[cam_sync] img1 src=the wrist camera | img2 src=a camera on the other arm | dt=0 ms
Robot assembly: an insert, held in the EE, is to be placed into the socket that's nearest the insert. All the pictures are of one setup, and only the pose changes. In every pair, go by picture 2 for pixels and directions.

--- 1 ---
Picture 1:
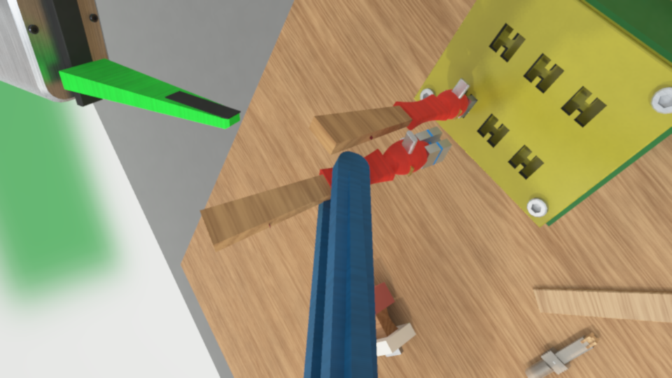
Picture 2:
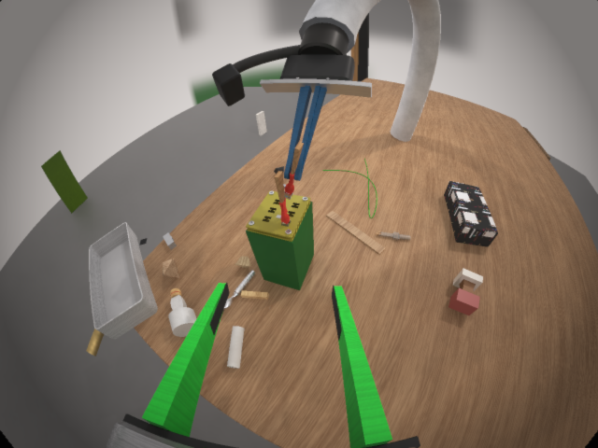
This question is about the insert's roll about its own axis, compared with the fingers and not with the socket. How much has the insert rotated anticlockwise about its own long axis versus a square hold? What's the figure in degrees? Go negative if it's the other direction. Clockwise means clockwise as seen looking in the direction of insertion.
-1

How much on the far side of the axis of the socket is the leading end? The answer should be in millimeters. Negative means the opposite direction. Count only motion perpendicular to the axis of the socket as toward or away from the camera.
-1.8

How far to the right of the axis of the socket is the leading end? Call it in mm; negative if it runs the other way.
-0.7

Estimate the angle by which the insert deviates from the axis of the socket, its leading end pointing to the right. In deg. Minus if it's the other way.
-12
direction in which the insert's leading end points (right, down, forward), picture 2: [-0.17, 0.52, 0.84]

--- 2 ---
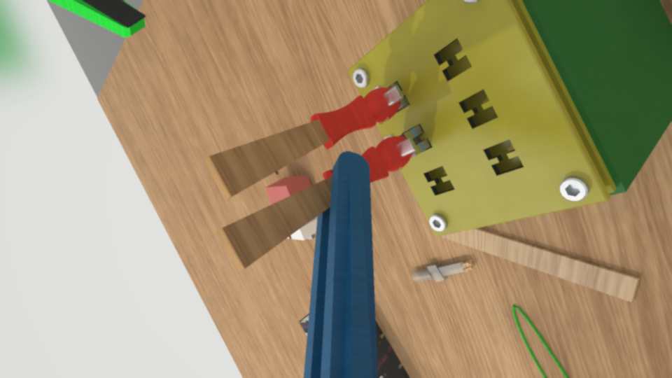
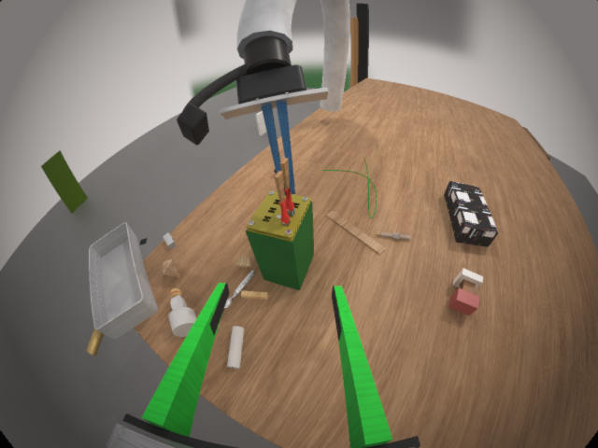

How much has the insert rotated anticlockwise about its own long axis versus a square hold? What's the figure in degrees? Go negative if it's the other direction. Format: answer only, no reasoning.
-24

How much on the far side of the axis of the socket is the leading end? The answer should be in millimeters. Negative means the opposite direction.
-0.1

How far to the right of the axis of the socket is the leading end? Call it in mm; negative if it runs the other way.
-0.1

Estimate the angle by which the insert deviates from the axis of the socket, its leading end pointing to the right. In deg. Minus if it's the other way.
0
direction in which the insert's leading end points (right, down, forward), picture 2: [0.07, 0.71, 0.70]

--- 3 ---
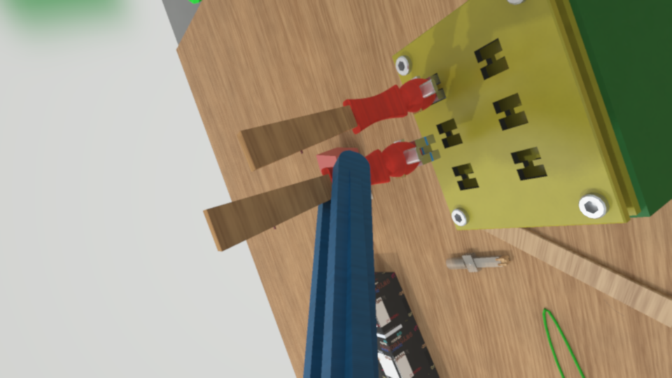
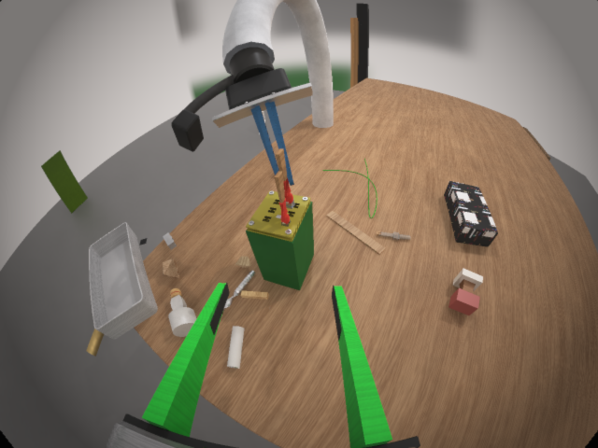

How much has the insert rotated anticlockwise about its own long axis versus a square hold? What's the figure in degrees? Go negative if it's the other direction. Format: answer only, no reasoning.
-30

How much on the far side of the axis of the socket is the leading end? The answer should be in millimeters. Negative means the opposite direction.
+1.6

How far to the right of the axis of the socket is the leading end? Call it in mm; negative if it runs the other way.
+0.7

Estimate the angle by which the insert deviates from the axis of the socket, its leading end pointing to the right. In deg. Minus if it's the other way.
+3
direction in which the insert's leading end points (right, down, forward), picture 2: [0.12, 0.69, 0.71]
